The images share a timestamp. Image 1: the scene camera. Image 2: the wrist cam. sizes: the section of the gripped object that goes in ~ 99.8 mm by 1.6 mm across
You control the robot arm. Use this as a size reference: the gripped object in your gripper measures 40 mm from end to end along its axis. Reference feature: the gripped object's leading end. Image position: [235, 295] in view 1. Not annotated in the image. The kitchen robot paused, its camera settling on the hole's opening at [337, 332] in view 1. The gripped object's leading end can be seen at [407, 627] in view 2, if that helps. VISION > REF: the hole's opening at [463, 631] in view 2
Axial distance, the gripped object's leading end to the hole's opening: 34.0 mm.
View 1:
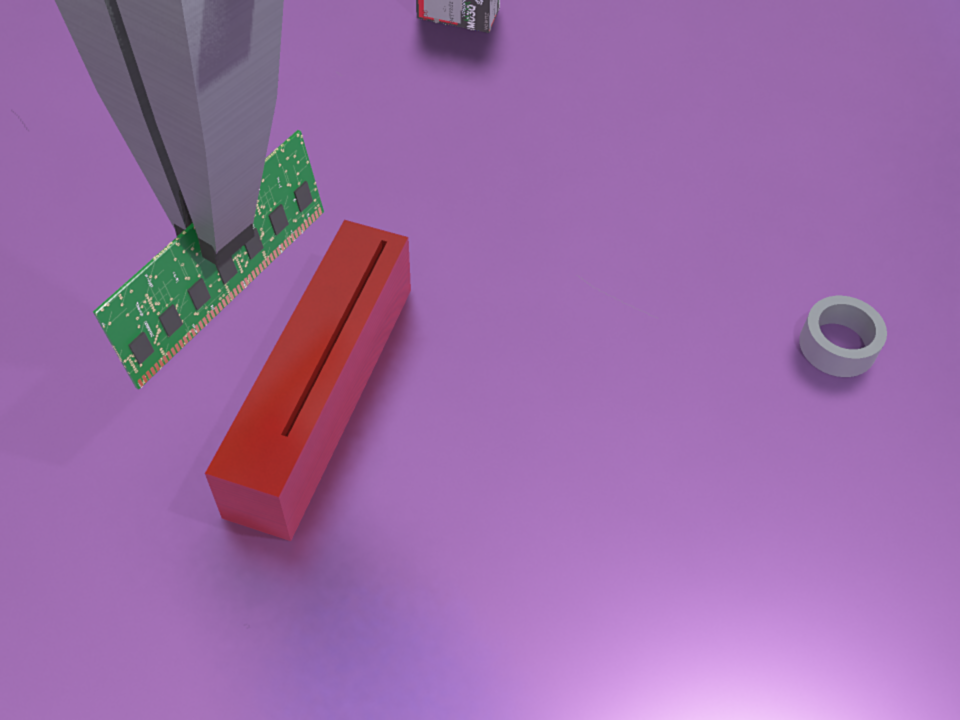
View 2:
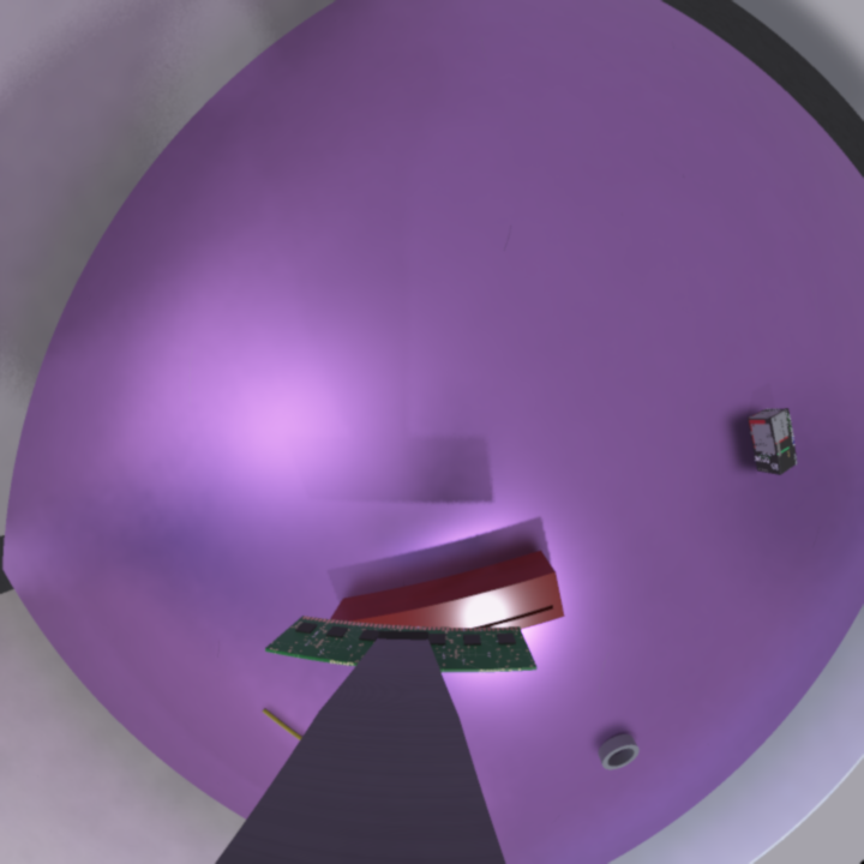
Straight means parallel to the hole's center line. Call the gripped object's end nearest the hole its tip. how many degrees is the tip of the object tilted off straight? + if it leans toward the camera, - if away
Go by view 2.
-8.2°
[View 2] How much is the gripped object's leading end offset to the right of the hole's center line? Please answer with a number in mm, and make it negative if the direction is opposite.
-27
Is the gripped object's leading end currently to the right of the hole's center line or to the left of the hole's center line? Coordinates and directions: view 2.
Left
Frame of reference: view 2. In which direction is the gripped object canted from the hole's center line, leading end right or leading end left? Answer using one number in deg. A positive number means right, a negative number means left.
0.9
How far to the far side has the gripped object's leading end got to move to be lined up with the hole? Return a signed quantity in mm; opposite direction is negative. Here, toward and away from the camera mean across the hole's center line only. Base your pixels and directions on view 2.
21
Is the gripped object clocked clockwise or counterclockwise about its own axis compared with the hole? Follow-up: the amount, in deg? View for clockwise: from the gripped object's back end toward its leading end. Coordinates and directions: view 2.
Clockwise, 16.0°
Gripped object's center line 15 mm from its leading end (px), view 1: [224, 266]
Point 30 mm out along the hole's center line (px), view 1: [330, 284]
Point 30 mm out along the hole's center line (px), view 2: [464, 662]
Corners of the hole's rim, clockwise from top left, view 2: [378, 645], [549, 605], [550, 609], [379, 649]
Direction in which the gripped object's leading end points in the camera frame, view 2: [0.07, 0.12, 0.99]
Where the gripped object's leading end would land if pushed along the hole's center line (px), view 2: [414, 595]
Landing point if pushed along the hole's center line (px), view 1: [249, 349]
